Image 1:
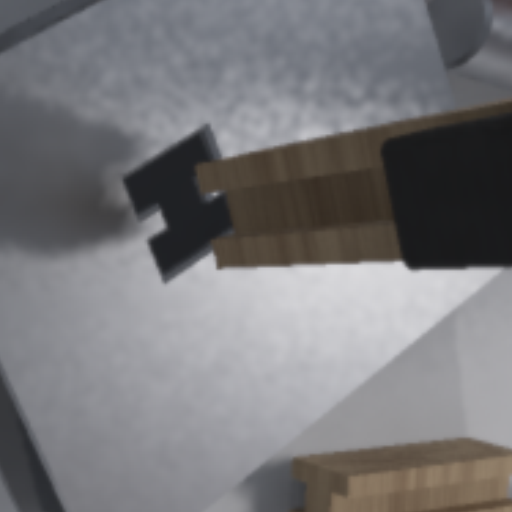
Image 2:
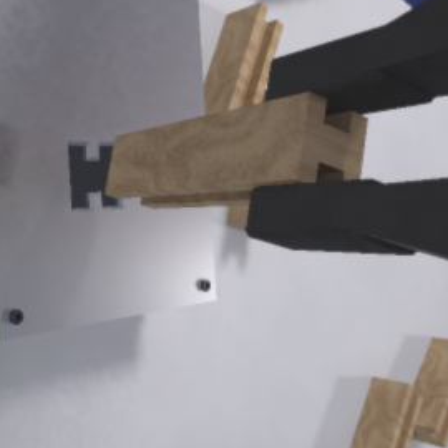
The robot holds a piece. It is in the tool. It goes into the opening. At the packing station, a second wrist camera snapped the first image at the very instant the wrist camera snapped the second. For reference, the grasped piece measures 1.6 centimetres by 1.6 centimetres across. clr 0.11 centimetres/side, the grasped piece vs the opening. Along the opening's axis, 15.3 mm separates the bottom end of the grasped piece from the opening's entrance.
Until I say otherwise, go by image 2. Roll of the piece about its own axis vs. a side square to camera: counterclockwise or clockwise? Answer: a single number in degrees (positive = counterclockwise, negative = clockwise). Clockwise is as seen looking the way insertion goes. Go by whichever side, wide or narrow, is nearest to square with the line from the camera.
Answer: -21
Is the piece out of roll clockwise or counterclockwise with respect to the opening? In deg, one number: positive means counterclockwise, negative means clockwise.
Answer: -16
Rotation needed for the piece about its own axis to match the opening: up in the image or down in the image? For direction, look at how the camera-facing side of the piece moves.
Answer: Down
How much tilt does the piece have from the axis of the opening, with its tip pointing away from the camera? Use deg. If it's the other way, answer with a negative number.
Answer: 7
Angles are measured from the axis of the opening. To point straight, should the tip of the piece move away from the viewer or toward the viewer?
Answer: toward
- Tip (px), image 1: [247, 206]
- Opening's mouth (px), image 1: [186, 203]
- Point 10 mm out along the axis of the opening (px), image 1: [226, 205]
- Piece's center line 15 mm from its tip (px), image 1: [316, 197]
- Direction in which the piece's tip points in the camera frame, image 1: [-0.40, 0.04, 0.92]
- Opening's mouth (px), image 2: [96, 176]
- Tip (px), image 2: [134, 172]
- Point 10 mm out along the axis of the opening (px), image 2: [120, 173]
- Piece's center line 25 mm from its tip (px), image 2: [204, 164]
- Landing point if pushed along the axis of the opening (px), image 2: [95, 177]
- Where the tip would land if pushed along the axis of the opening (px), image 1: [185, 203]
